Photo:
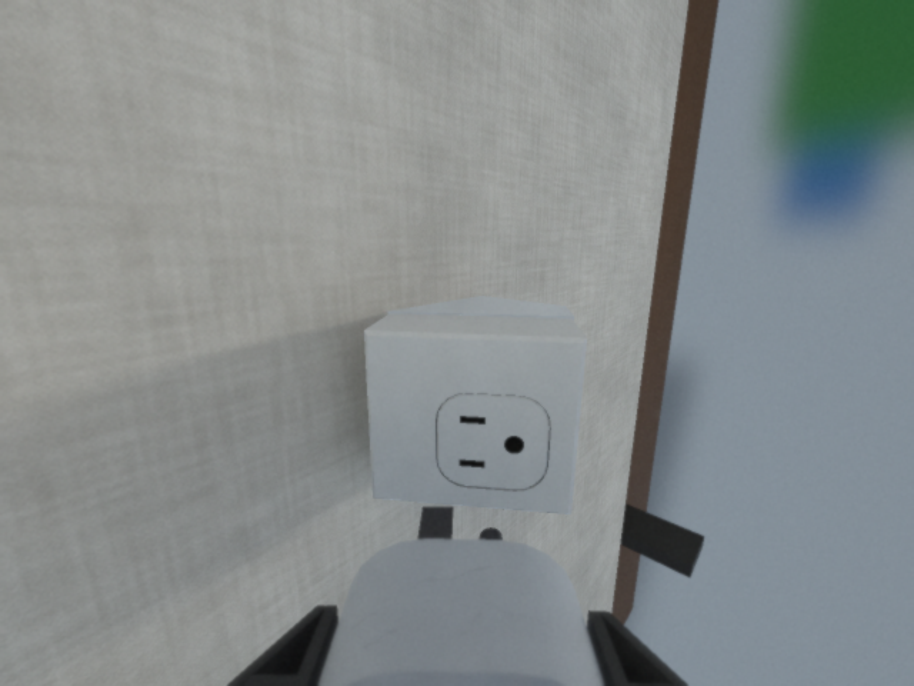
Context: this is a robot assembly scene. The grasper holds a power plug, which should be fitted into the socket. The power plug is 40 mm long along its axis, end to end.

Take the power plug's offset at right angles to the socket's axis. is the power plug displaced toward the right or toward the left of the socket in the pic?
toward the left

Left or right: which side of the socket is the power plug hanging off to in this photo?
left

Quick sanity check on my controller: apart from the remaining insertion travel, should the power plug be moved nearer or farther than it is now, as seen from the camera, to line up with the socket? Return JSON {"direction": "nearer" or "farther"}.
{"direction": "nearer"}

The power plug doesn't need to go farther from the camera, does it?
No, it doesn't.

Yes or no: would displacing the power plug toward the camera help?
Yes

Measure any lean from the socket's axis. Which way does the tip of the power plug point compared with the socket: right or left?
Left

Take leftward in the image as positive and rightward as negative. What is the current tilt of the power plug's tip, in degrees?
6°

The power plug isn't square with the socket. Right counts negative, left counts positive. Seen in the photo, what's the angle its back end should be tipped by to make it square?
6°
